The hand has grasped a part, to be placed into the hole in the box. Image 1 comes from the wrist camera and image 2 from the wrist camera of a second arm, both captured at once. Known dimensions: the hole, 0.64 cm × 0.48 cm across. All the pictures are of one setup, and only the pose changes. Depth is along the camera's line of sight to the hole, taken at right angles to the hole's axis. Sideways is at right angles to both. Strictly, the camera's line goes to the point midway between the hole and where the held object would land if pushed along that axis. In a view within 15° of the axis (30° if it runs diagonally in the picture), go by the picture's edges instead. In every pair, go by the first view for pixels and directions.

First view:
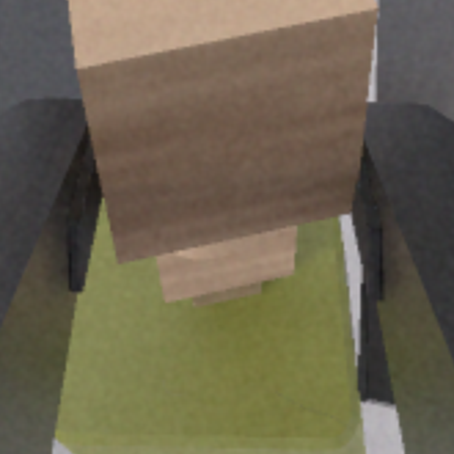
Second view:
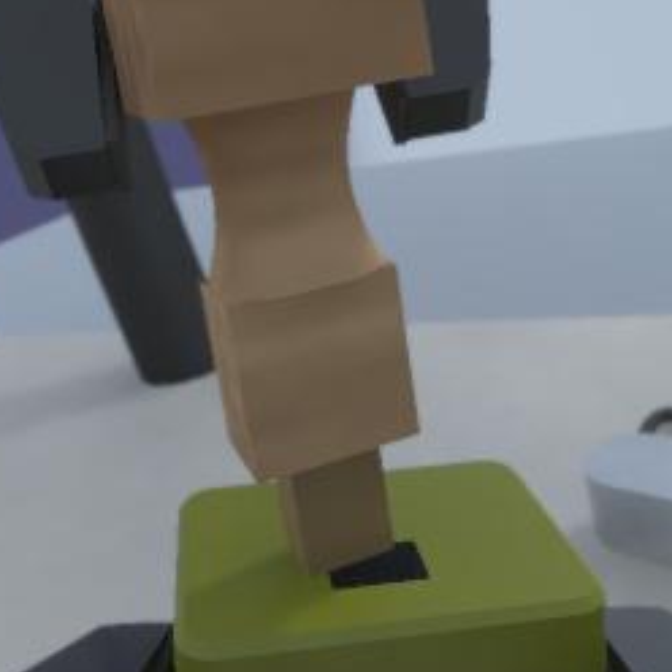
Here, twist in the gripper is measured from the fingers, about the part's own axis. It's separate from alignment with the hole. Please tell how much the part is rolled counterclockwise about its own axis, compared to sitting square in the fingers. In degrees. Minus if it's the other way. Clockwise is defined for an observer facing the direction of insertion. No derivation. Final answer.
12.4

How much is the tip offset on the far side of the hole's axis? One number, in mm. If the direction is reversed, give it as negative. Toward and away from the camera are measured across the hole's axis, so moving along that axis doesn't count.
-2.3

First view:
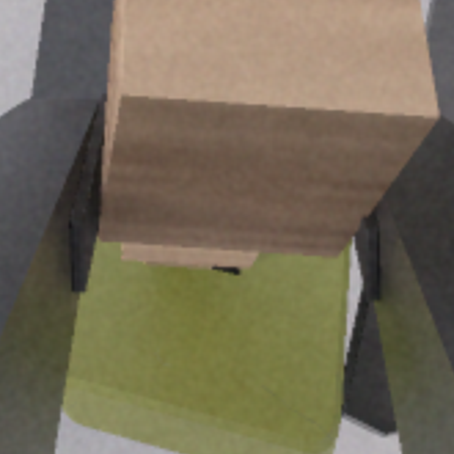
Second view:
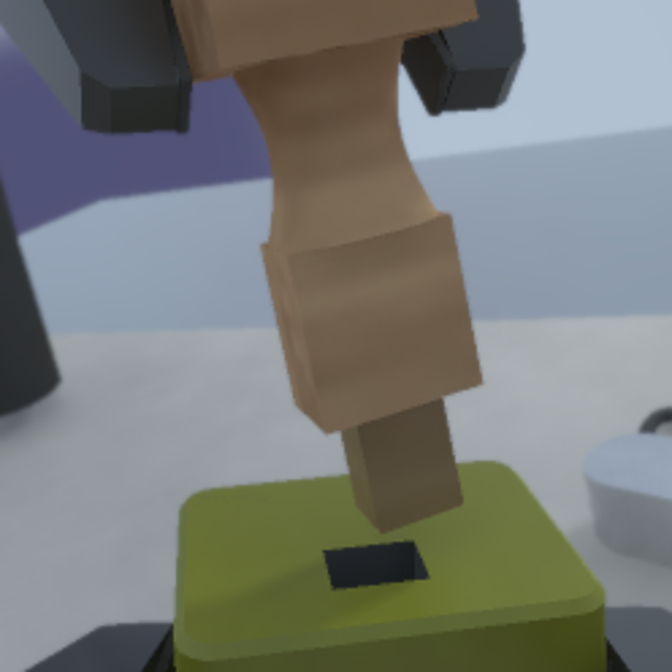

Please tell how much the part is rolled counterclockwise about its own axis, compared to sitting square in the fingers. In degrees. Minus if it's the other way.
-0.4

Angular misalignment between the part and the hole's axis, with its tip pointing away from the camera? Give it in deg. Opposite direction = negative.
6.3

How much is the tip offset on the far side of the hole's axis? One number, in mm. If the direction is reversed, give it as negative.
-0.6

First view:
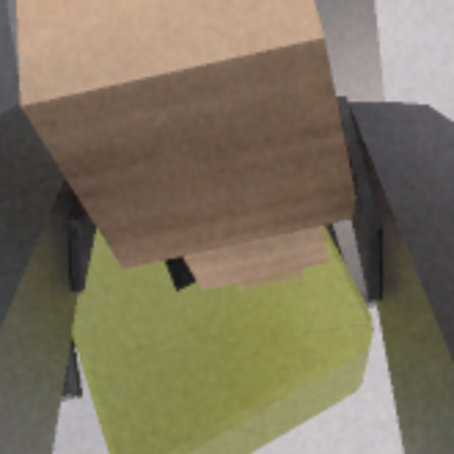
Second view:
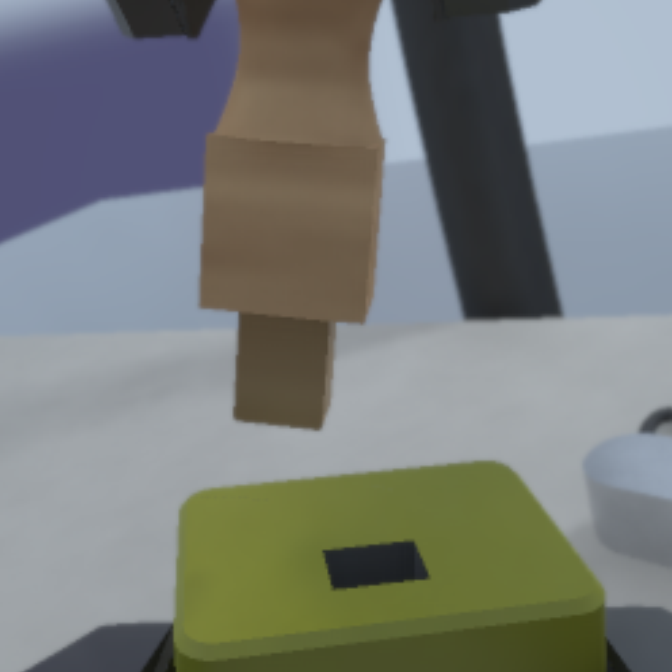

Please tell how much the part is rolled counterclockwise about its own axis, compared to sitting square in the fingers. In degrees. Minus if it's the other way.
10.3

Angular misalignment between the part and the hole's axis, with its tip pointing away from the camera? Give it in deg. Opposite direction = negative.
1.8

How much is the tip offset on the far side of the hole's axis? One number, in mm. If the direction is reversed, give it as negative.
-3.6

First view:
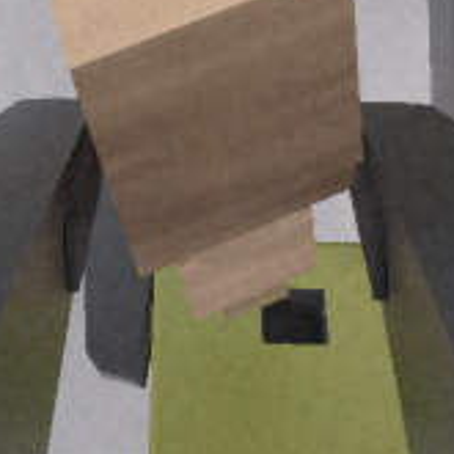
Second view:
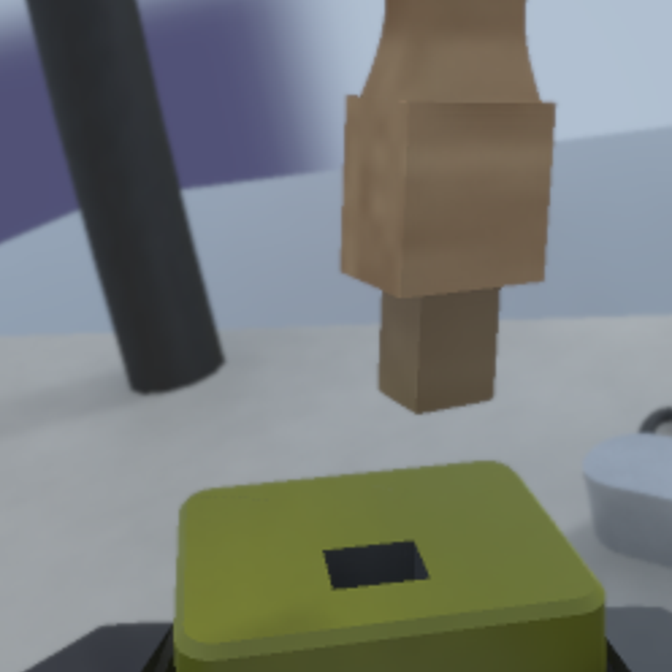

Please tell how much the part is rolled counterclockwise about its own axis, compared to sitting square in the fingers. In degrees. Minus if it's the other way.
20.8

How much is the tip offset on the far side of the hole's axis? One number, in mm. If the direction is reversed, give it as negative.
-1.2
